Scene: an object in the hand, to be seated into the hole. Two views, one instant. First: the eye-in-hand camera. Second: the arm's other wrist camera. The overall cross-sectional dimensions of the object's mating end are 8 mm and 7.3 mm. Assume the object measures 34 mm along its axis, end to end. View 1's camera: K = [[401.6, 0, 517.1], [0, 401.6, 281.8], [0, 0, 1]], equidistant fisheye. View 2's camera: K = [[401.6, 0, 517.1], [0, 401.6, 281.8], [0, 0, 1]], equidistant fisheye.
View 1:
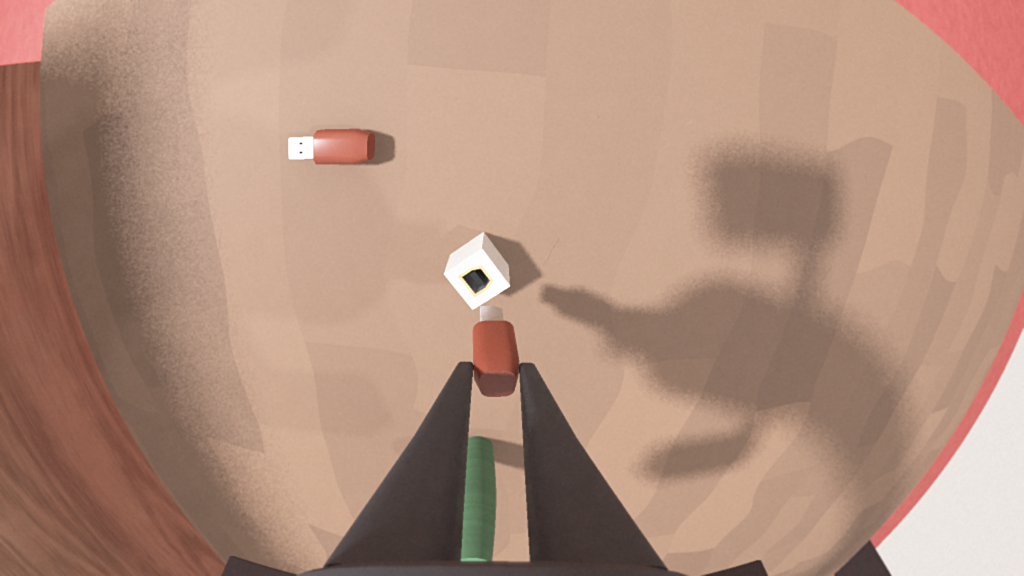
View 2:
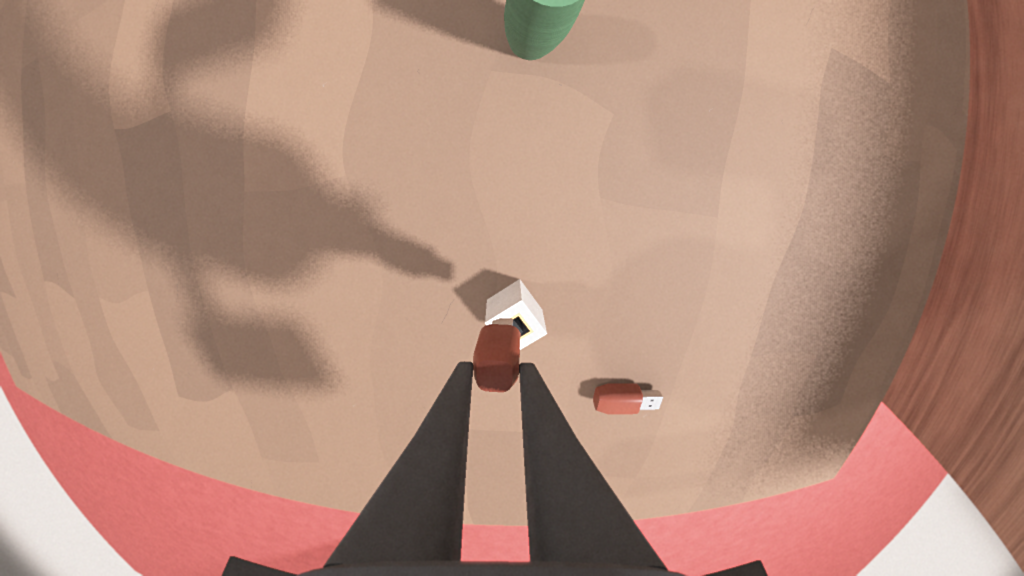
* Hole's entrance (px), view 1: (476, 280)
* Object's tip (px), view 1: (491, 314)
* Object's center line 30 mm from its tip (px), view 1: (496, 375)
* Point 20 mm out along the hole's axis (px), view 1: (473, 305)
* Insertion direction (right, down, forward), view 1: [-0.04, -0.40, 0.91]
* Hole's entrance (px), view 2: (516, 328)
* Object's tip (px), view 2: (502, 328)
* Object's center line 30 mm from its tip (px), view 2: (495, 369)
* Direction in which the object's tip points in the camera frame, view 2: [0.03, -0.29, 0.96]
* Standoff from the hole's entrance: 12.8 mm
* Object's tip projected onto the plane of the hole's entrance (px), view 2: (502, 311)
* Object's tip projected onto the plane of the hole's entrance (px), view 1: (491, 298)
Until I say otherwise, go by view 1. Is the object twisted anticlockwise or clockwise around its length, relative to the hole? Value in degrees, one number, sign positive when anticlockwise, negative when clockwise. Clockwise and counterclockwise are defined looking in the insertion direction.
-36
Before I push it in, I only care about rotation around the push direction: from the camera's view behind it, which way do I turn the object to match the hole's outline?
Counterclockwise
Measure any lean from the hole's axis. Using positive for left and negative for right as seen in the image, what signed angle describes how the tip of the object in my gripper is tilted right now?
4°
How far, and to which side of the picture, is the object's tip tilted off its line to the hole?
4° to the left
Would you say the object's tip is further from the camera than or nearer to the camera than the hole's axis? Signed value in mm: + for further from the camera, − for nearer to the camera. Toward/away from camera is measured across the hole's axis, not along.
+7.0
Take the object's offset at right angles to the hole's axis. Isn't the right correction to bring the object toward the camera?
Yes
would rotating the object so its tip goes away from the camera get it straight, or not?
yes
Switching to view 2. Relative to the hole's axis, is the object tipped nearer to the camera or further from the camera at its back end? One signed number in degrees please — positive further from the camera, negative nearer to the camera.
-7
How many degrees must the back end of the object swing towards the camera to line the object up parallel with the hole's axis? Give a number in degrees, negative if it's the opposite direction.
-7
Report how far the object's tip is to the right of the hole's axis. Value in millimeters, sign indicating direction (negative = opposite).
-5.1
